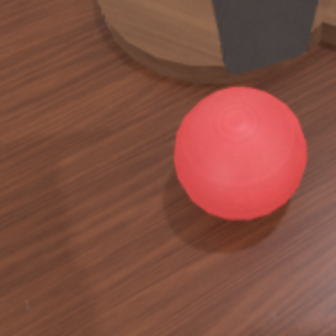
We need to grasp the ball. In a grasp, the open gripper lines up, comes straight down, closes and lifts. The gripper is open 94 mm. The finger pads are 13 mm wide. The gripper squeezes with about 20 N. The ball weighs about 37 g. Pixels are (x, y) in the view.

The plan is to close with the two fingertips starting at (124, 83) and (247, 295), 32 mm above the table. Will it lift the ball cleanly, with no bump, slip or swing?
No
